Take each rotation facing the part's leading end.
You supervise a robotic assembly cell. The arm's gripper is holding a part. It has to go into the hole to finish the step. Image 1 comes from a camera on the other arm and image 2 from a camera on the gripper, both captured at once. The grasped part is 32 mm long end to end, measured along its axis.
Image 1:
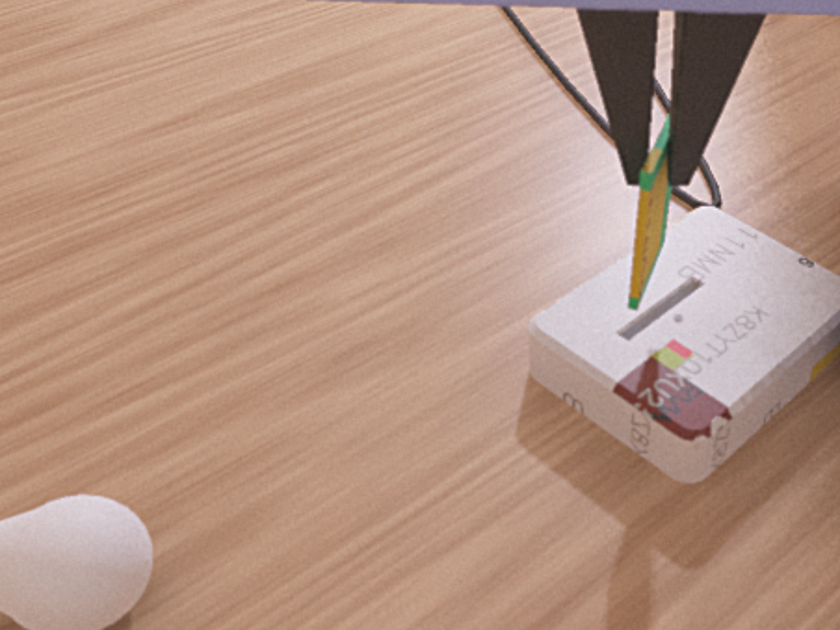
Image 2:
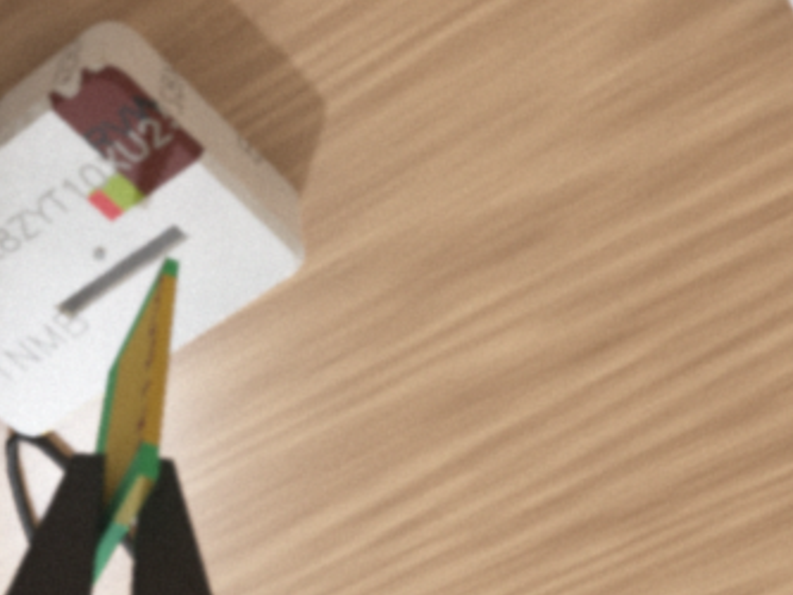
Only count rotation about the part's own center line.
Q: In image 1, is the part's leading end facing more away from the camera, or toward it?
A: away
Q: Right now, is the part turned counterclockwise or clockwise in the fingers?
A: counterclockwise
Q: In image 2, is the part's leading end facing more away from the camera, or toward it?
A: away
